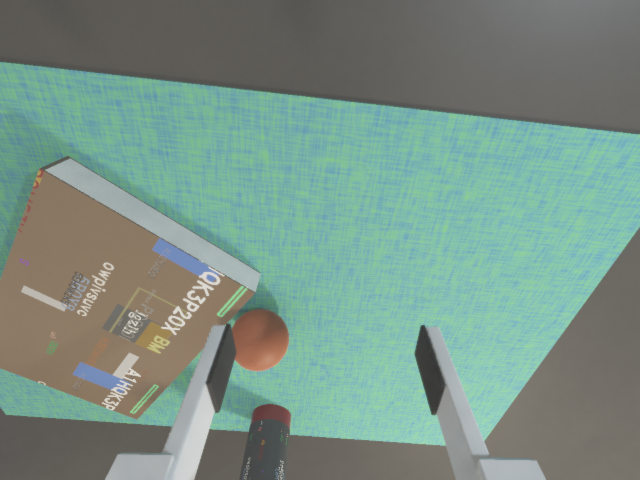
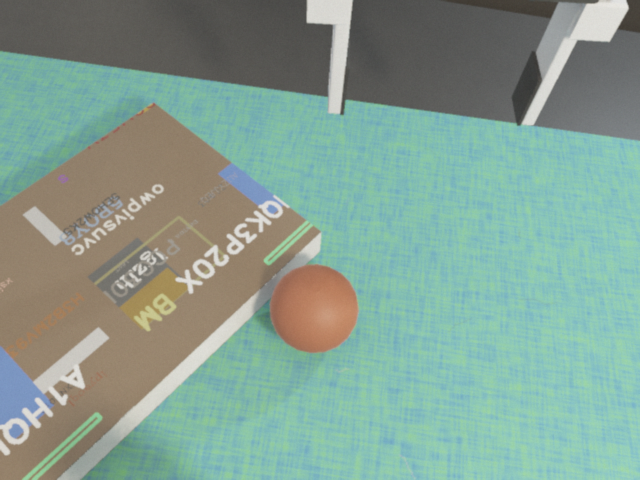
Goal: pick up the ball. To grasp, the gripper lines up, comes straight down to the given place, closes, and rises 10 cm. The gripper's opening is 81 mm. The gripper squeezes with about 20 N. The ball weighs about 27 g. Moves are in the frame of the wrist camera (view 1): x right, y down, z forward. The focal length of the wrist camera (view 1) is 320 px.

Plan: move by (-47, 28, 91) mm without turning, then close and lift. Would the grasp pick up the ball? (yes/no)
yes

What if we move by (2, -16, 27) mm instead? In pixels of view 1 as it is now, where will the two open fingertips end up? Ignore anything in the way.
(252, 291) and (406, 292)

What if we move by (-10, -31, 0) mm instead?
(212, 267) and (395, 268)

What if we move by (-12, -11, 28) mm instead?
(225, 300) and (378, 301)

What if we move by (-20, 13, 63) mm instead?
(228, 327) and (355, 328)

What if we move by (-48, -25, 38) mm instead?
(167, 272) and (310, 273)

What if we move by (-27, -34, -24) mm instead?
(143, 267) and (362, 267)

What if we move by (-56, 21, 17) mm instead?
(130, 370) and (293, 371)
